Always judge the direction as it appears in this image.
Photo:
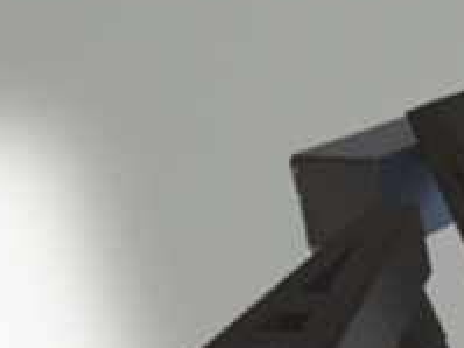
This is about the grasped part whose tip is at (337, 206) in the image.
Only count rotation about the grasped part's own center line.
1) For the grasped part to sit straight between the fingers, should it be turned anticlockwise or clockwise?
Anticlockwise
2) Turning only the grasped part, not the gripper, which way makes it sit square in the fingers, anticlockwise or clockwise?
Anticlockwise
